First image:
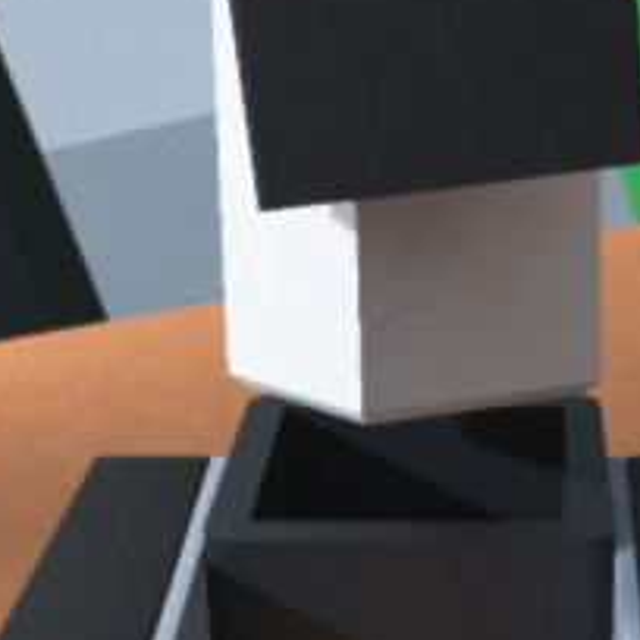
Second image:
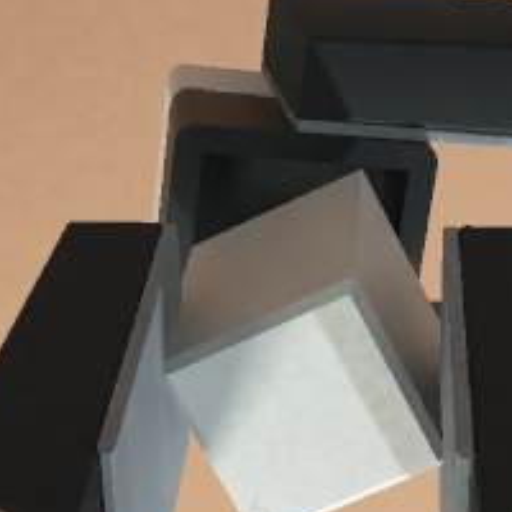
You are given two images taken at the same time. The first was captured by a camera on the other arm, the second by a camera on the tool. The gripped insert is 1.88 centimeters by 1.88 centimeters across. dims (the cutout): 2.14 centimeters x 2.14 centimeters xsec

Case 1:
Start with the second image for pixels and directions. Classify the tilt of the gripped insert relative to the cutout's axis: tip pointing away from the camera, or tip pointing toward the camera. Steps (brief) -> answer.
If it were straight, the gripped insert would be seen about 24° from end-on
It's seen about 22° from end-on
Its tail end leans 24 - 22 = 2° toward the camera, so its tip points away from the camera
Final answer: away
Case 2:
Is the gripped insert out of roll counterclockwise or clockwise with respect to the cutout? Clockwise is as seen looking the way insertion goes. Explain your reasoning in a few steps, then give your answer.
Across its tip, its midline runs from (245, 316) to (394, 250)
Matched to the cutout, that would run from (236, 272) to (401, 295)
So it's rolled about 34° counterclockwise
Final answer: counterclockwise
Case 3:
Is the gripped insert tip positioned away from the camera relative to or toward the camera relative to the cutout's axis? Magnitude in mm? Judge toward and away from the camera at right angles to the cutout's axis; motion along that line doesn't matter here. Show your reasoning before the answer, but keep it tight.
The second image: tip at (319, 283), cutout at (294, 258)
The first image: tip at (412, 390), cutout at (417, 460)
Let g be the gap along the axis, d the offset away from the second image's camera, and s the offset to the right in the second image
s ≈ 1.8 mm
In the second image it looks 3.1 mm out along the axis: 0.38 g + 0.92 d - 0.01 s = 3.1
In the first image it looks 4.9 mm out along the axis: 0.93 g - 0.13 d - 0.36 s = 4.9
Solving: g = 6.1 mm, d = 0.9 mm
Final answer: away, 0.9 mm
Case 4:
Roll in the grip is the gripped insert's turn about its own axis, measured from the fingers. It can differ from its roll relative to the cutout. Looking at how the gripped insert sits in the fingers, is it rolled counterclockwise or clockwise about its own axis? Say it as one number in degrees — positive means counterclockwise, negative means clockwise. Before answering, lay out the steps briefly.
Across its tip, its midline runs from (245, 316) to (394, 250)
Square in the fingers, that would run from (236, 282) to (402, 284)
So it's rolled about 26° counterclockwise
Final answer: +26
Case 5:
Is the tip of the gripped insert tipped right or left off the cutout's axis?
right
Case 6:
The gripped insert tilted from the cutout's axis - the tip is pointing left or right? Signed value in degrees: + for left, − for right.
-9
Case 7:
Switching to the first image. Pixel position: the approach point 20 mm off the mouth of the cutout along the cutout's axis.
(411, 185)
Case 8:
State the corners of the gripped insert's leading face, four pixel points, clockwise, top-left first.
(247, 386), (450, 361), (581, 394), (367, 424)
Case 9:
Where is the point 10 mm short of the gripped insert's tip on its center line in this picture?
(408, 245)
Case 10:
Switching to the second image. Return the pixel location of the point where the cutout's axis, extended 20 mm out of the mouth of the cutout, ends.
(317, 338)
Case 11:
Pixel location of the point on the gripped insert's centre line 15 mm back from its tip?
(312, 344)
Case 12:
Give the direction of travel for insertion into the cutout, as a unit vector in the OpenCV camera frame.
[-0.16, -0.37, 0.92]
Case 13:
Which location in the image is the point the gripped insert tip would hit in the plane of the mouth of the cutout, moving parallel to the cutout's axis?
(312, 261)
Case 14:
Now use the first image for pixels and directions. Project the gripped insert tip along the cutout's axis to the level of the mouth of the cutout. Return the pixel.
(413, 471)
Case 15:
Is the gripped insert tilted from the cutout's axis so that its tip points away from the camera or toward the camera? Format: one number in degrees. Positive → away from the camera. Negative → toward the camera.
-10
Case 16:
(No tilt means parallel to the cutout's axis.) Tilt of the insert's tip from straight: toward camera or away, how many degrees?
Toward, 10°
